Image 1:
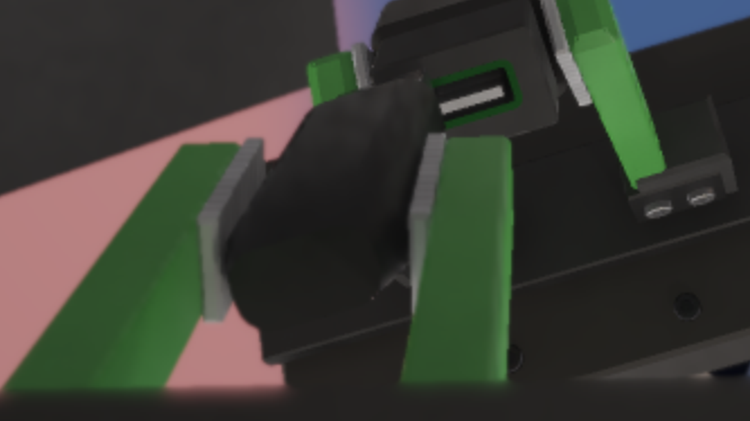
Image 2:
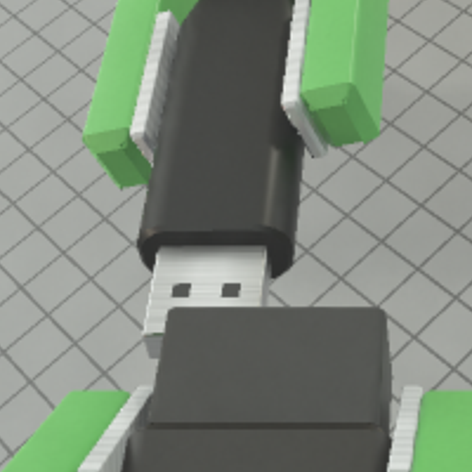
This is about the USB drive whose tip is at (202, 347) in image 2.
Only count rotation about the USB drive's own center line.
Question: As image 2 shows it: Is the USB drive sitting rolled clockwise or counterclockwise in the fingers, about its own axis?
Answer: clockwise

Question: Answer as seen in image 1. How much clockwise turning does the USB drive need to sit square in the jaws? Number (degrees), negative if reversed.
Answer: 17

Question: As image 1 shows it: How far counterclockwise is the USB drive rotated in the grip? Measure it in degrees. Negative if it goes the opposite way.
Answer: 17

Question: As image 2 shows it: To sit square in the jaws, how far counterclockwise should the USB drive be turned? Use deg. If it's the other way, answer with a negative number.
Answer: 17
